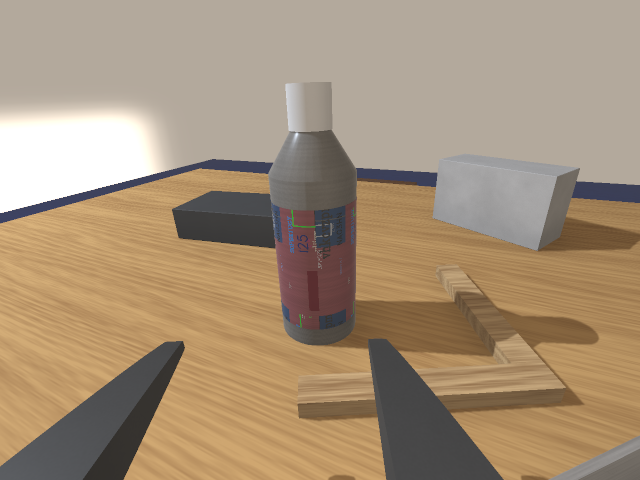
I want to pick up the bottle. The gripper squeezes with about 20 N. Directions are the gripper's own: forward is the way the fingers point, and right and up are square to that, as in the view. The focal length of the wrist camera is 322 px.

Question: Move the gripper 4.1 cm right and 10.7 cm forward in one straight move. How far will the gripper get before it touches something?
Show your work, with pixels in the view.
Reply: Path of the gripper's tip: [275, 343] to [353, 239]
Height above the table: 7.3 cm to 7.3 cm
After 9.4 cm, a finger hits the bottle at [284, 250].
Answer: About 9.4 cm

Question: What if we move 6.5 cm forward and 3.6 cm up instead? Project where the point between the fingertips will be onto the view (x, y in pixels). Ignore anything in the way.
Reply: [286, 214]

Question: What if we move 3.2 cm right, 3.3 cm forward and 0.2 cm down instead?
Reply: [345, 300]

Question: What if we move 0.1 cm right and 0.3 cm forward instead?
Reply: [277, 338]
